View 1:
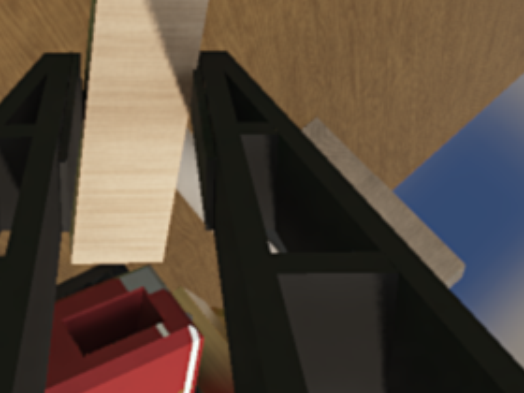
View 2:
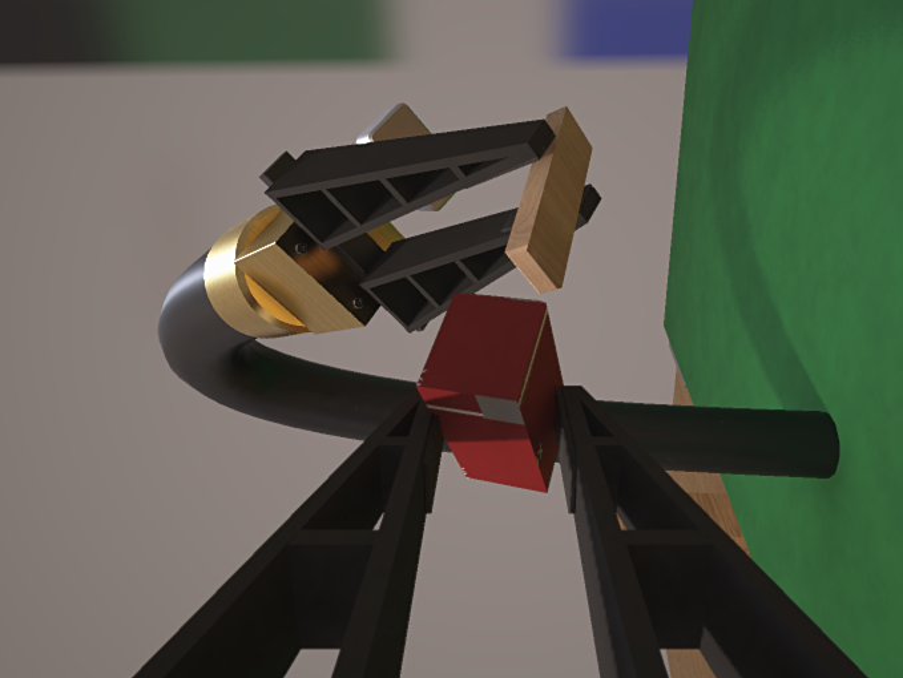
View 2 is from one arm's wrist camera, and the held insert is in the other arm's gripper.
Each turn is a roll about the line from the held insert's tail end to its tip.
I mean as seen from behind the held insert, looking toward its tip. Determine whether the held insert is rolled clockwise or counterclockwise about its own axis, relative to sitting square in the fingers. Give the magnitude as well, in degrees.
6° counterclockwise
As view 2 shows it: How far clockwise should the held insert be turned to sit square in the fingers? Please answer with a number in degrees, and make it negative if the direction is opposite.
-6
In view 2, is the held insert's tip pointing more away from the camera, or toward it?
Toward
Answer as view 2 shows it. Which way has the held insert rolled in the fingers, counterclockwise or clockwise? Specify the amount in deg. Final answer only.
6° clockwise
